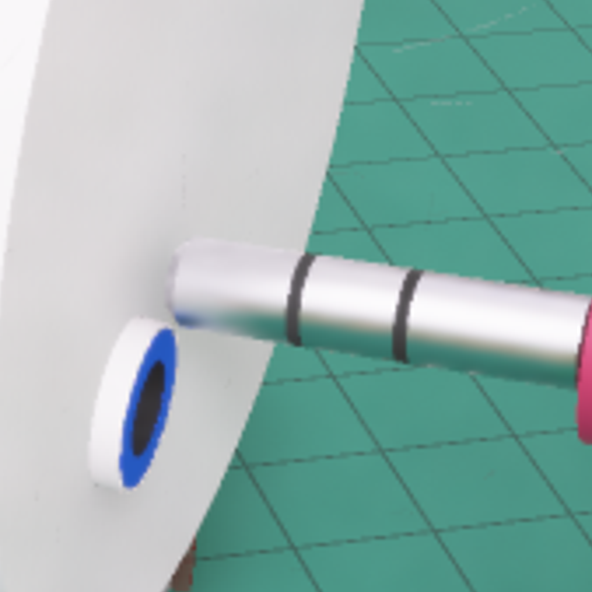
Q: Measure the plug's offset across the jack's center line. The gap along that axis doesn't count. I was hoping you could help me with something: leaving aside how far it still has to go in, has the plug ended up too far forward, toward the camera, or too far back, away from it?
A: forward

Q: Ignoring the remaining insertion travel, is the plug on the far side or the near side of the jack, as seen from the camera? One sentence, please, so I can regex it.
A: It is on the near side.

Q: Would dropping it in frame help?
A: Yes

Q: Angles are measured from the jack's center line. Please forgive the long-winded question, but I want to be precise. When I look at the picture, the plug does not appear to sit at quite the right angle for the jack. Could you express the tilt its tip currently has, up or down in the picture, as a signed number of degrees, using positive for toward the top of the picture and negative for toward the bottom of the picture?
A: -4°
